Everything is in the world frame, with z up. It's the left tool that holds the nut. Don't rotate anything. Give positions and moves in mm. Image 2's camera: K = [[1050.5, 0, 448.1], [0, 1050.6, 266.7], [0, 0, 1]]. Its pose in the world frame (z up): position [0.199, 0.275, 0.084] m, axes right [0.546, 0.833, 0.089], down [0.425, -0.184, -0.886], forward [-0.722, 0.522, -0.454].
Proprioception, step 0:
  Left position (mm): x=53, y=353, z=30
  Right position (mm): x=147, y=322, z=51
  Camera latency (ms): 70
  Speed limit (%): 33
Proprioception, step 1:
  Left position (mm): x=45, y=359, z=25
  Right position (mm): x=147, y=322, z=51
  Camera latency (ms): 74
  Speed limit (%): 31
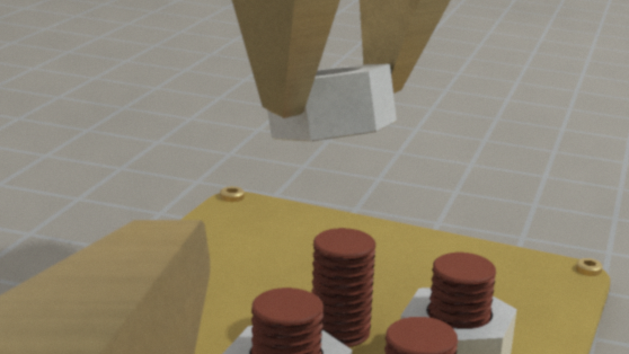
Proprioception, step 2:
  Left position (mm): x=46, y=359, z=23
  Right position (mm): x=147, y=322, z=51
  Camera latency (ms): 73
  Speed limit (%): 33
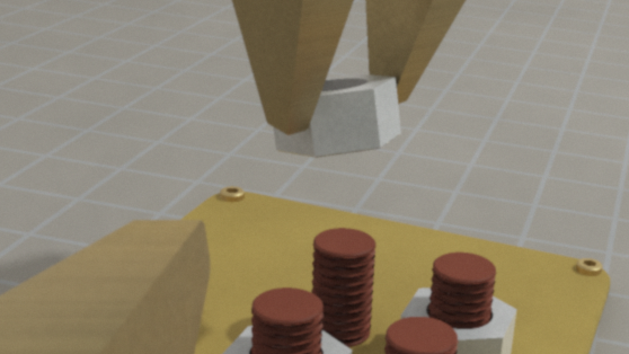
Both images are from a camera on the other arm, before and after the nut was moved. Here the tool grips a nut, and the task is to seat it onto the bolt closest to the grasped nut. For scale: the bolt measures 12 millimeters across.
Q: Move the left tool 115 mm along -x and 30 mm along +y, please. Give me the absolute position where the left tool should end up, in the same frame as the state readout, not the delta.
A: x=-69, y=389, z=23
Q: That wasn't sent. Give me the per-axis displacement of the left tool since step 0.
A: x=-7, y=6, z=-7
